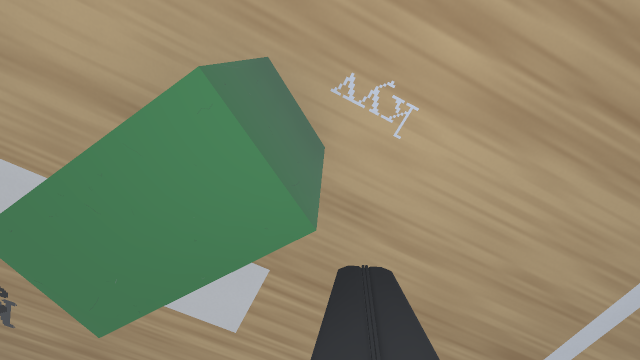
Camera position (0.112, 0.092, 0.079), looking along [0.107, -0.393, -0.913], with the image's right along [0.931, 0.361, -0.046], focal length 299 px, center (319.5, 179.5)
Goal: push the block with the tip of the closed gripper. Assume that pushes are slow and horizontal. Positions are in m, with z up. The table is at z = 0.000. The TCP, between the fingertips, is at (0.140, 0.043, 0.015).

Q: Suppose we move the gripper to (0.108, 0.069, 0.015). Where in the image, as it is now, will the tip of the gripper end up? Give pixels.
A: (282, 145)

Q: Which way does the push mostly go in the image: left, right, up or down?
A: up

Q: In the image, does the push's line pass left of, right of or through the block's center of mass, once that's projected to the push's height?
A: Right of it

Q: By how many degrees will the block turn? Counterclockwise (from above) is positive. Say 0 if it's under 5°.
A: 28

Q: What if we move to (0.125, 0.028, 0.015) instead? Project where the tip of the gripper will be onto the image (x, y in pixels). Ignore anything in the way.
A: (294, 293)
